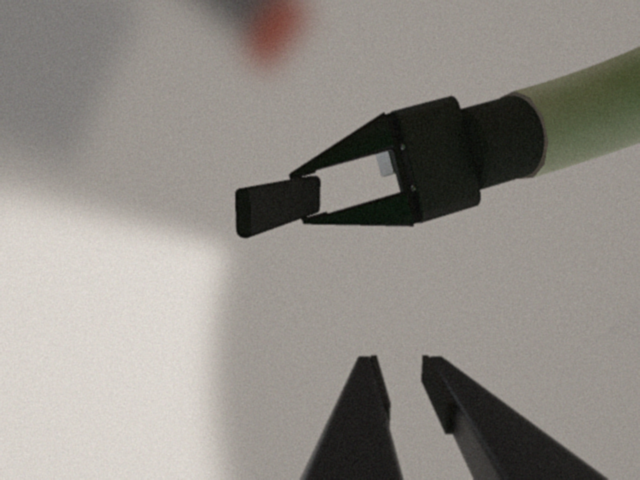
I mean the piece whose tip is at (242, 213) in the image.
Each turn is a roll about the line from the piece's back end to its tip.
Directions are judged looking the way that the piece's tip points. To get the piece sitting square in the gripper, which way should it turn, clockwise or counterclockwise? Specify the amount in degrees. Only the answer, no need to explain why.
Clockwise, 19 degrees
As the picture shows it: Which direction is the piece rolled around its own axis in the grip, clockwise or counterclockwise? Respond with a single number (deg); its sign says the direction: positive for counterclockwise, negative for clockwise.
-19
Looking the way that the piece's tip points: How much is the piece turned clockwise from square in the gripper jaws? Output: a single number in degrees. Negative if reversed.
-19
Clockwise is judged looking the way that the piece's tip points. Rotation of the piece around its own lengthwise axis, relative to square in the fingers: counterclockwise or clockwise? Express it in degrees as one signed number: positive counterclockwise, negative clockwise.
+19
